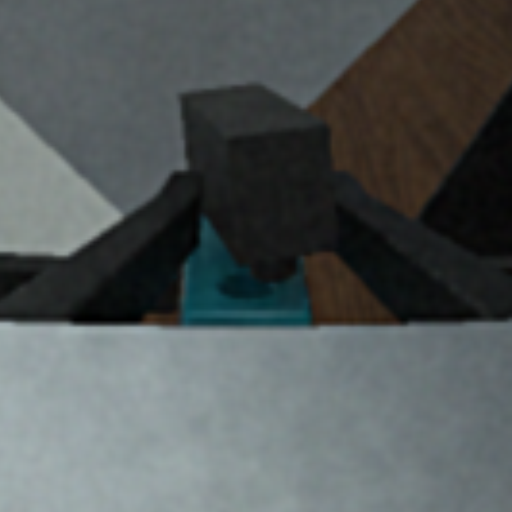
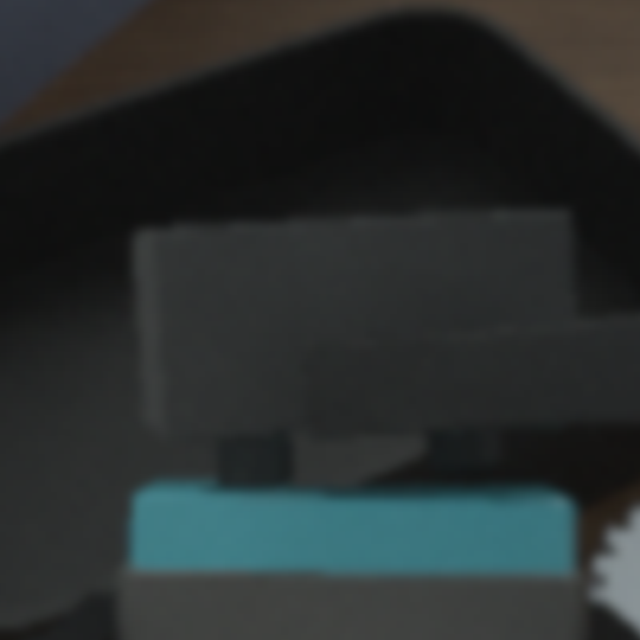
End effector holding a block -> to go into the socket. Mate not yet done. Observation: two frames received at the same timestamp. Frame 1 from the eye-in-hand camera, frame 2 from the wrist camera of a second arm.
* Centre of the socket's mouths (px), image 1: [245, 258]
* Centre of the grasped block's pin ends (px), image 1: [258, 254]
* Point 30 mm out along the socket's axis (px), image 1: [245, 95]
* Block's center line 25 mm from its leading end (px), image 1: [246, 115]
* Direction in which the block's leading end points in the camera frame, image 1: [0.09, 0.98, 0.16]
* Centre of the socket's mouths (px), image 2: [351, 491]
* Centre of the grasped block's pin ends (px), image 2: [362, 476]
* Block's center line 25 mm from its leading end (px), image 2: [349, 237]
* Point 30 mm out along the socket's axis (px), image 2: [354, 201]
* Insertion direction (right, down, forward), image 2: [-0.01, 1.00, 0.02]
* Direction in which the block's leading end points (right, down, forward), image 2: [0.06, 0.99, 0.11]
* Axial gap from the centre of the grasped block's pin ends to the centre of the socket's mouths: 1.5 mm
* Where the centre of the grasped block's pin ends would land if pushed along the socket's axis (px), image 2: [361, 490]
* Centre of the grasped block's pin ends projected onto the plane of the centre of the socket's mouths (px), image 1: [258, 261]
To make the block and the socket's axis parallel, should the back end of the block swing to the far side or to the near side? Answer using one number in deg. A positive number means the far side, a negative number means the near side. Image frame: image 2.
+5
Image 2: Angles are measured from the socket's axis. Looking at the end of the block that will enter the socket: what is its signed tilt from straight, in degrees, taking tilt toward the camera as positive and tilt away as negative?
-5°
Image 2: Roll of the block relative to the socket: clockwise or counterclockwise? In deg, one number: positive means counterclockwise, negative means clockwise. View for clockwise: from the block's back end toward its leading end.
+13
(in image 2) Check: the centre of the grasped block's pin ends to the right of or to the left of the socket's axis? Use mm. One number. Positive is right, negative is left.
+1.1
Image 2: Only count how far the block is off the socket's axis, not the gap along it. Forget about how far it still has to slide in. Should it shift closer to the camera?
Yes
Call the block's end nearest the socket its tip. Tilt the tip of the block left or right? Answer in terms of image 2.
Left
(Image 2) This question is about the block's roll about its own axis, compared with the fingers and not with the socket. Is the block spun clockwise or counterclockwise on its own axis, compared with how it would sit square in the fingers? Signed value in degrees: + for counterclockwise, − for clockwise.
+12
